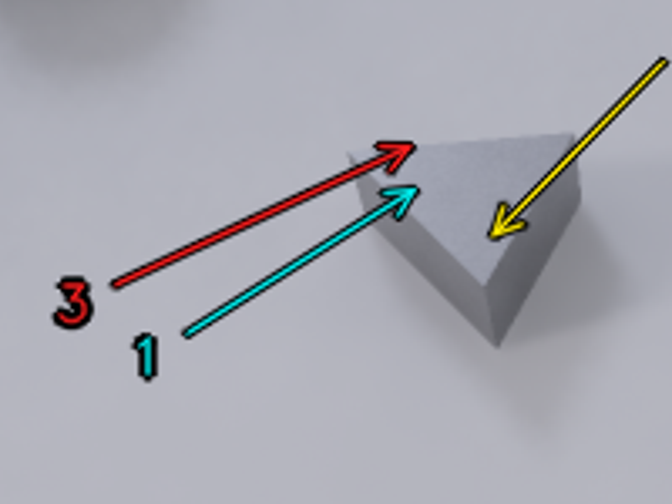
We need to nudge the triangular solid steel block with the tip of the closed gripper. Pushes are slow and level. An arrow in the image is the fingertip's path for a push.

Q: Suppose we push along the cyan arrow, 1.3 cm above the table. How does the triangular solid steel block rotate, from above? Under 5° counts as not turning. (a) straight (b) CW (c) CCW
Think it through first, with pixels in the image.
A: The push goes from [187, 333] to [413, 190].
In the image, it goes mostly right.
The center of mass is at [474, 221]. Projected to the push's height, it's at [471, 205].
The push's line passes above the center of mass.
Pushing right, above the center of mass, turns it clockwise.
Answer: b
